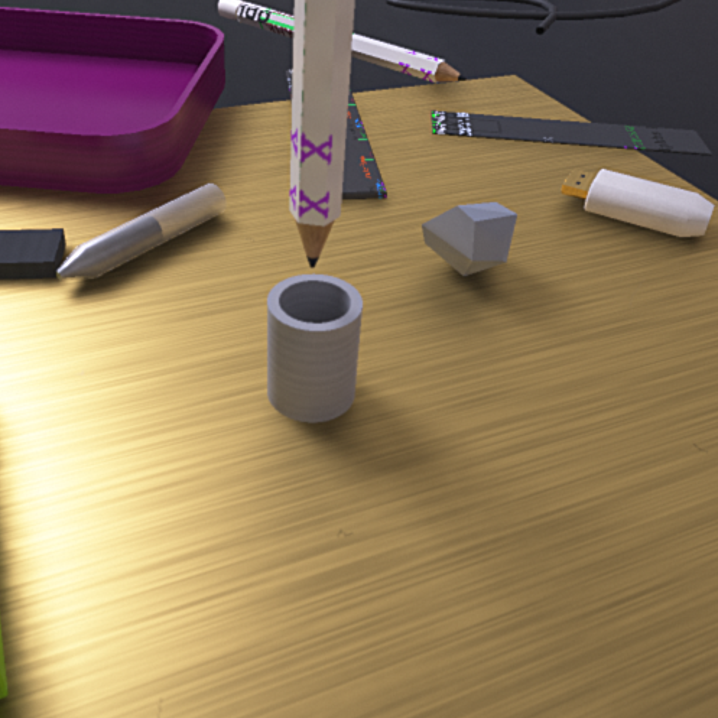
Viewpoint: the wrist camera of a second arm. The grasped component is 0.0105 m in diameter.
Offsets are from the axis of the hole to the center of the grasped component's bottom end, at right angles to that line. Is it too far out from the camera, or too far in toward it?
Too far out from the camera, 1.4 mm.

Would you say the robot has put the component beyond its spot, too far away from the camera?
Yes

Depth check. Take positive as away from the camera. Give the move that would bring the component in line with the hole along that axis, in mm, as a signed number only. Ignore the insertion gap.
-1.4

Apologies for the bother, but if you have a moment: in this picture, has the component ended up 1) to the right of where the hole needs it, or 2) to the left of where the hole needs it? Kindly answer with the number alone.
2
